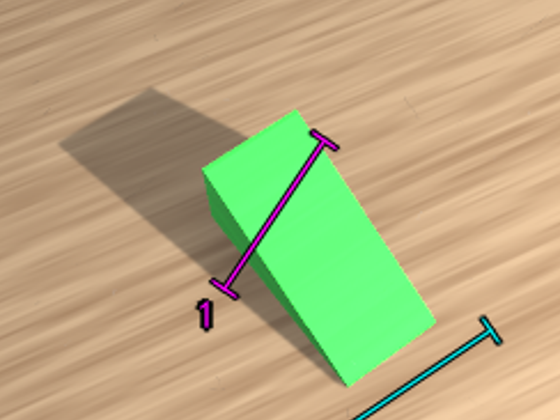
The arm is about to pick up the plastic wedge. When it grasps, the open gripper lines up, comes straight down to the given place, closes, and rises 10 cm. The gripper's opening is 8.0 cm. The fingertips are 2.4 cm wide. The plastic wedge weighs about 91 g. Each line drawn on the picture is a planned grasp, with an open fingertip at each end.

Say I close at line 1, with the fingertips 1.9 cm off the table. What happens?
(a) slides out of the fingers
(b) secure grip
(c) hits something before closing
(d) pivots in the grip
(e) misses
b
